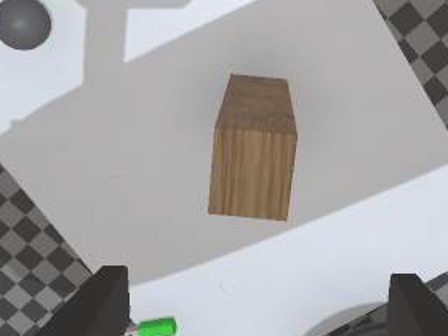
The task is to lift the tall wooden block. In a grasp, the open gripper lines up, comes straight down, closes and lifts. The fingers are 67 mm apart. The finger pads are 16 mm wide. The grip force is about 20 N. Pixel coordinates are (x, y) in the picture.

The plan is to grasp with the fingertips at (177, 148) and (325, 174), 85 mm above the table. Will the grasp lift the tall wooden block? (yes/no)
yes
